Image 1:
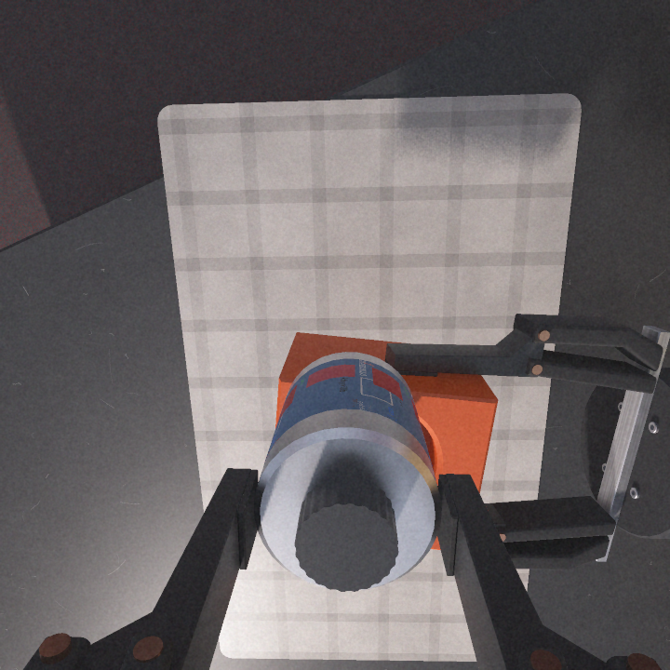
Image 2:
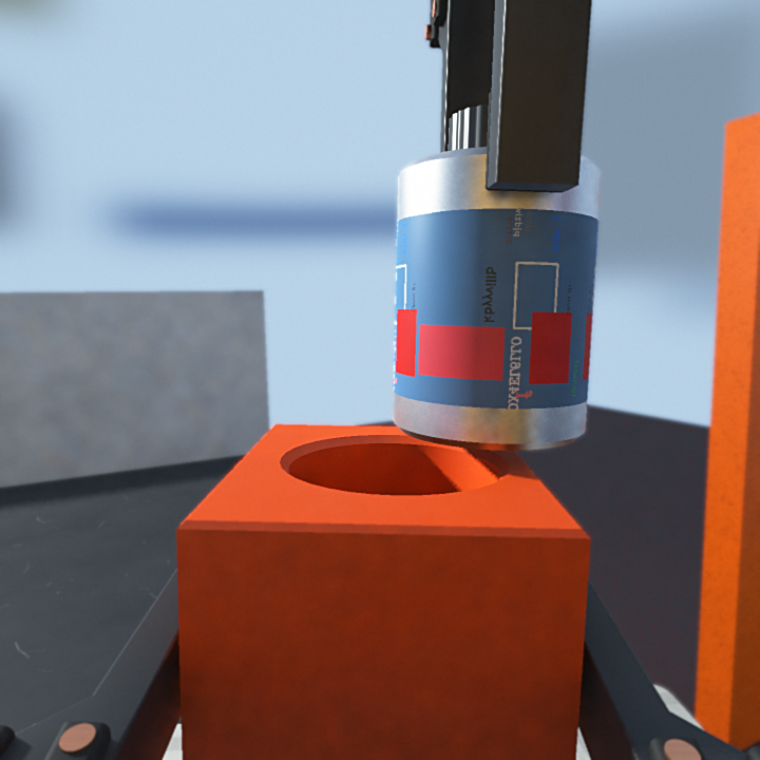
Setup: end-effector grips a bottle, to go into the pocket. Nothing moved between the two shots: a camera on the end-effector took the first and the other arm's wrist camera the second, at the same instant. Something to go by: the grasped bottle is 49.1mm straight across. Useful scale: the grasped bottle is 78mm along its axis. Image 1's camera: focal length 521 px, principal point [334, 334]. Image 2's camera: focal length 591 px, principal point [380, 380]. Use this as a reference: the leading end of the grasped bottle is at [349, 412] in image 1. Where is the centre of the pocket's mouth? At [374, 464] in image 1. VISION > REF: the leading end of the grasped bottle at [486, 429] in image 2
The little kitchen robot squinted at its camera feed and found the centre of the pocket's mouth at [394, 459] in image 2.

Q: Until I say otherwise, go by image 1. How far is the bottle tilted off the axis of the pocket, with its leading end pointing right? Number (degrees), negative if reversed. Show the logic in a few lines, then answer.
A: Leading end at [349, 412]
50 mm back along its center line: [347, 484]
If it were straight, that would be at [348, 484]
The difference has a component of 0.5 px left
At about 3.49 px/mm, that's 0.5 / 3.49 = 0.1 mm
Its rear end leans asin(0.1 / 50) = 0° that way
So: 0
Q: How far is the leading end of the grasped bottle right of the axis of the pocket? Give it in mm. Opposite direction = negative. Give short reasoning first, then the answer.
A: Leading end at [349, 412], pocket at [374, 464]
Gap along the axis ≈ 5.2 mm
Pushed straight in, it lands at [349, 406]
Its miss has a component of 22.5 px left
Scale that way ≈ 2.54 px/mm
Offset = 22.5 / 2.54 = 8.9 mm
So: -8.9
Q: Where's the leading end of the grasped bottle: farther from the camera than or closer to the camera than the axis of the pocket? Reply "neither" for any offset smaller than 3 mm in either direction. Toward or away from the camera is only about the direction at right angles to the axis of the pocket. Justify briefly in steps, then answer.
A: Image 1: leading end at [349, 412], pocket at [374, 464]
Image 2: leading end at [486, 429], pocket at [394, 459]
Let g be the gap along the axis, d the offset away from image 1's camera, and s the offset to the right in image 1
s ≈ -8.9 mm
In image 1 it looks -19.9 mm out along the axis: 0.5 g + 0.87 d + 0.04 s = -19.9
In image 2 it looks 8.3 mm out along the axis: 0.97 g - 0.04 d - 0.25 s = 8.3
Solving: g = 5.2 mm, d = -25.5 mm
So: closer
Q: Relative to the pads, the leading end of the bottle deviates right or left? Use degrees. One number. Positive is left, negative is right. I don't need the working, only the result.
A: 0
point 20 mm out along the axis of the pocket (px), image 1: [376, 493]
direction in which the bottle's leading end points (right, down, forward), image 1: [0.04, -0.27, 0.96]
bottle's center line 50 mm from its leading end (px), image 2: [494, 234]
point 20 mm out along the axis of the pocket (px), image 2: [396, 377]
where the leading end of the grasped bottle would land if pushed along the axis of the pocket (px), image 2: [485, 449]
